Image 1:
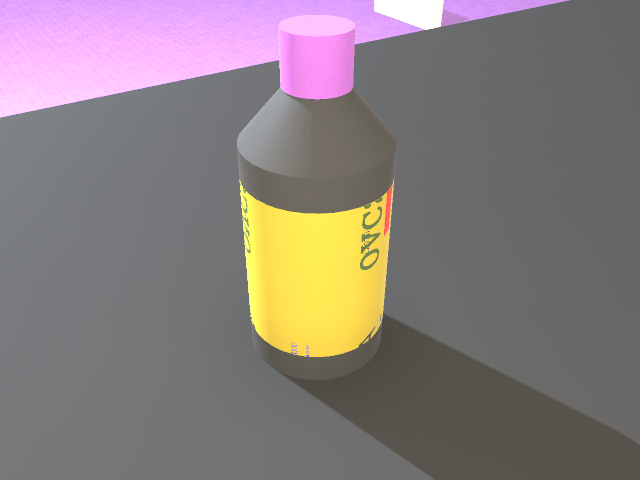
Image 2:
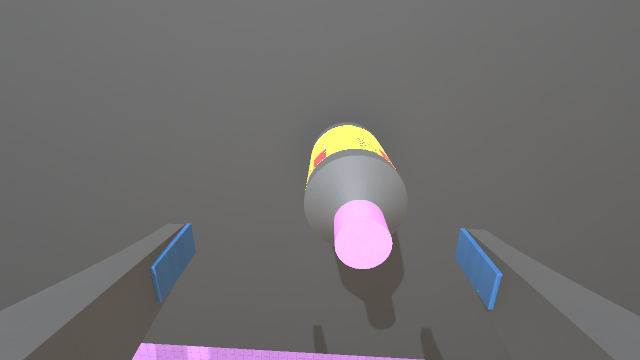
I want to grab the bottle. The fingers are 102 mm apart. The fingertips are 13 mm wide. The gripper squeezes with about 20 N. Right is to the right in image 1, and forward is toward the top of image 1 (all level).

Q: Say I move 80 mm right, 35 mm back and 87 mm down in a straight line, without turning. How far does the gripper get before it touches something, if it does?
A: All the way
